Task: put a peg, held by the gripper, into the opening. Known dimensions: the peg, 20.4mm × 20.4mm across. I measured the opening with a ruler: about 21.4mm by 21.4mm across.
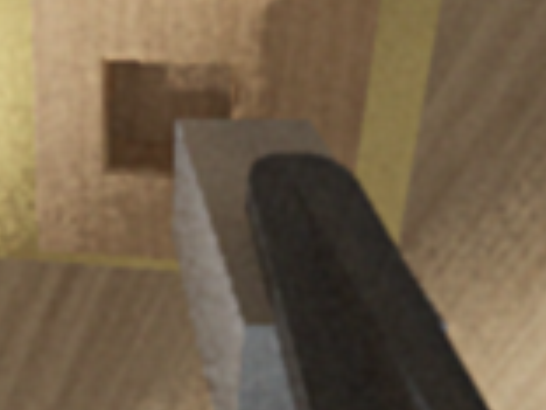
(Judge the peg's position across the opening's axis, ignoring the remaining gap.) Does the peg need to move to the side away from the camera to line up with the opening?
No

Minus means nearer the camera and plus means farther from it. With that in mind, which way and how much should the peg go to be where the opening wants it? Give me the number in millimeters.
-3.4 mm

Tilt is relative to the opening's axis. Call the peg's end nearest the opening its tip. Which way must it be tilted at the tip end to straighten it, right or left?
right

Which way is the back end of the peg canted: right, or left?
It's canted right.

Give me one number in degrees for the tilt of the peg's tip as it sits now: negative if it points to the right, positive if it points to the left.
+8.8°

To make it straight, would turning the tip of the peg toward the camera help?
Yes

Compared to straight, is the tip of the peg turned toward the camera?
No

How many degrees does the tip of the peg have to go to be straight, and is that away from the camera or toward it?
5.4°, toward the camera

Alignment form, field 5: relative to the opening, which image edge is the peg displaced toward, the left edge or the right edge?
Right edge

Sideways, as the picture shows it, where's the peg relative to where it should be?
Too far right
